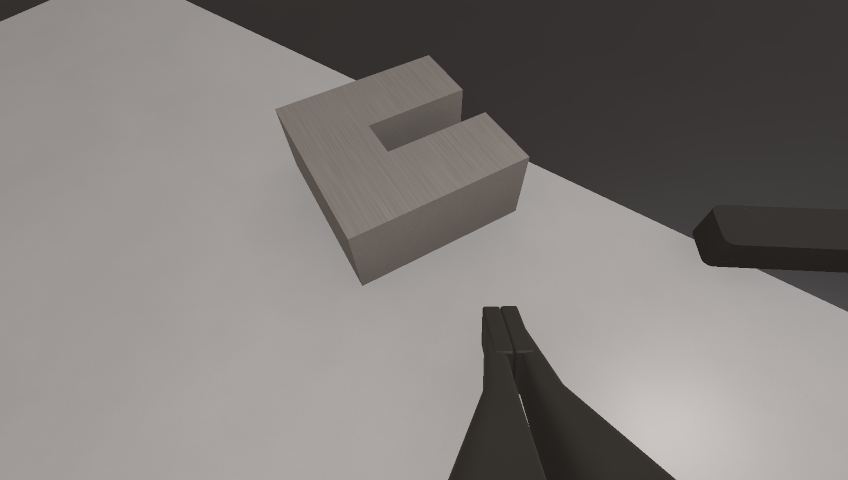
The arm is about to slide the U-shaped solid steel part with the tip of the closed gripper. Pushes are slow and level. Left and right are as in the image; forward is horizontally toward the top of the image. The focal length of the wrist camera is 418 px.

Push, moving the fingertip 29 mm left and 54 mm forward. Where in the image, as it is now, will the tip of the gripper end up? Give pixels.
(417, 205)

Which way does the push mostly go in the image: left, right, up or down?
up

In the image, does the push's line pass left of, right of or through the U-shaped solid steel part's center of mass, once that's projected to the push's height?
Through it

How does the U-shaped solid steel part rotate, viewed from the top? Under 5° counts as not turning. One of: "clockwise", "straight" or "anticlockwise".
straight

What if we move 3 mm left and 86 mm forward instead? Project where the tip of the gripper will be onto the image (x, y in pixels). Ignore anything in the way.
(473, 149)
